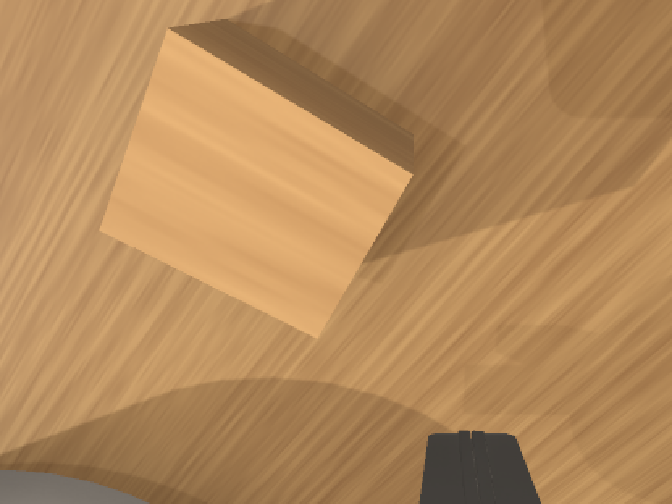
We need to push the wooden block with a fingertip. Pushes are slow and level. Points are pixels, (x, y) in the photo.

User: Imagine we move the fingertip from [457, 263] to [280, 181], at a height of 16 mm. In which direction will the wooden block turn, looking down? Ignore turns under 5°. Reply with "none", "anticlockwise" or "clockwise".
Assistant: none
